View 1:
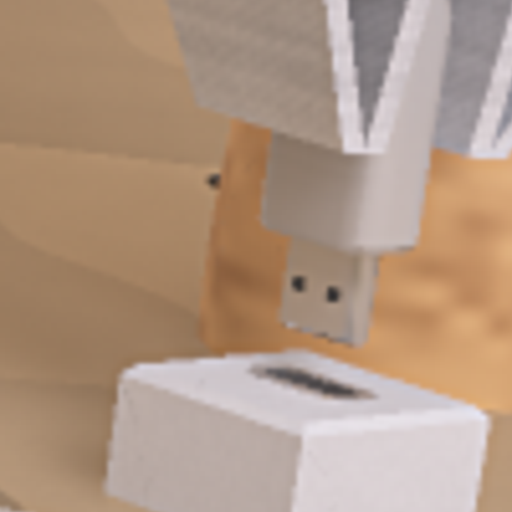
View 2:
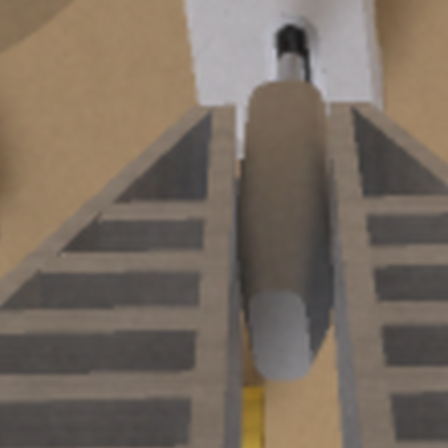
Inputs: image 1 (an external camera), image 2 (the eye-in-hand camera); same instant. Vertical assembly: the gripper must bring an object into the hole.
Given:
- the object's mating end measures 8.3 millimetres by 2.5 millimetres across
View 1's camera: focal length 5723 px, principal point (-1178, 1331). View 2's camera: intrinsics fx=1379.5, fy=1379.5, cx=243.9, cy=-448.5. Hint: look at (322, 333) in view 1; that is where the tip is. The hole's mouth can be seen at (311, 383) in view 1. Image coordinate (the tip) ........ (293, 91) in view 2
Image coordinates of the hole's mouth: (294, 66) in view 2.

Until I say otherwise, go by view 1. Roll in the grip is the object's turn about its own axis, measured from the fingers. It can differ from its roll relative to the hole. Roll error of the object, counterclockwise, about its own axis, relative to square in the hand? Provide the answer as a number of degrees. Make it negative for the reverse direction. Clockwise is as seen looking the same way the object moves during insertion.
5
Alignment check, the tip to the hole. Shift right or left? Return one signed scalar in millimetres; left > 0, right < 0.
0.2
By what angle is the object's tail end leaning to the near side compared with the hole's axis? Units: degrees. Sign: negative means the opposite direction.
0
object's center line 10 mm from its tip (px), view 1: (342, 196)
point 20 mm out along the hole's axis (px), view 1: (353, 109)
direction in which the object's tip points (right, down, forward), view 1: [-0.05, 0.92, 0.38]
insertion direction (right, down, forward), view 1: [-0.05, 0.92, 0.39]
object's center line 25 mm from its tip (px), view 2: (282, 288)
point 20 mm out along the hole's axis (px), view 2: (285, 208)
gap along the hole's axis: 3.8 mm
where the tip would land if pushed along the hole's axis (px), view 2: (295, 68)
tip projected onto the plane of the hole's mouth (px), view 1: (314, 384)
